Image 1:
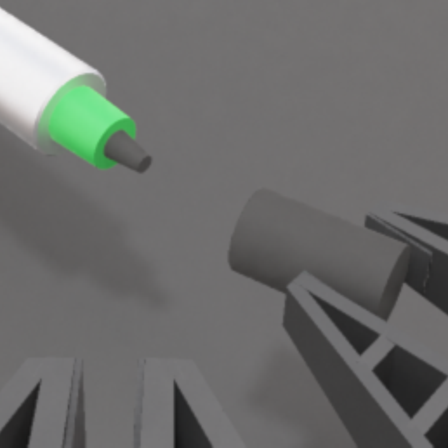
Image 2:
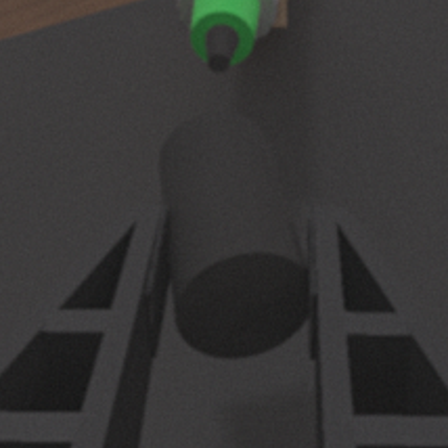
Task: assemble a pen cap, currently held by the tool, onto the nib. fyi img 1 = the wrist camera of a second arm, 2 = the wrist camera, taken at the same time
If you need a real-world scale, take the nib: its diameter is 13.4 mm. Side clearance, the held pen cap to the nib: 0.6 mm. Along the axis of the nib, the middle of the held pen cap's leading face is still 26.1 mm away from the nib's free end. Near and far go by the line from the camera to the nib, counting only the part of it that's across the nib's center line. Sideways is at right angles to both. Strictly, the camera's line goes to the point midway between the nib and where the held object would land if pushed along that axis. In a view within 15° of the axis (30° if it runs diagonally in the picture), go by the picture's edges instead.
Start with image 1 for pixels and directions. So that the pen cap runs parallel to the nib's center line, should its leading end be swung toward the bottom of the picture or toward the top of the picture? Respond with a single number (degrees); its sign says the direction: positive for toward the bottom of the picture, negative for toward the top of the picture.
-11
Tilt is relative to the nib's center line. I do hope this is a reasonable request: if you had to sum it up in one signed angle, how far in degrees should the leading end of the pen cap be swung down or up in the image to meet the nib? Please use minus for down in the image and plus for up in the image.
+11°
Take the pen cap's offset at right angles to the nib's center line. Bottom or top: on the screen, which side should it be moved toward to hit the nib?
bottom
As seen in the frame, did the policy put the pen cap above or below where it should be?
Above
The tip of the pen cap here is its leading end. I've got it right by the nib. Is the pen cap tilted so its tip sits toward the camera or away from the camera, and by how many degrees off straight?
Tip toward the camera, 6°
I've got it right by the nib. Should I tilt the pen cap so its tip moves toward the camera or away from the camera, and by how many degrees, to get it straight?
Tip away from the camera, 6°
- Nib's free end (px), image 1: x=144, y=164
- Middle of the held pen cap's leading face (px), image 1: x=248, y=228
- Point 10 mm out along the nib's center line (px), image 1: x=181, y=189
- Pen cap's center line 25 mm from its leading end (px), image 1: x=371, y=280
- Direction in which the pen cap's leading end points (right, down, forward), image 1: [-0.86, -0.30, 0.42]
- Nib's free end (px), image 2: x=218, y=63
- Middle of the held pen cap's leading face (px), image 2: x=214, y=157
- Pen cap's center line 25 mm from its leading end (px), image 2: x=240, y=281
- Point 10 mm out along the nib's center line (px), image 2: x=213, y=95
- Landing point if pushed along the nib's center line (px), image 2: x=227, y=63
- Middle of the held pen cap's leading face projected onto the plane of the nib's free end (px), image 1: x=150, y=160
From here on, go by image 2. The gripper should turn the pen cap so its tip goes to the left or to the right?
So the tip goes to the right.
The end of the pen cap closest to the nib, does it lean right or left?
It leans left.
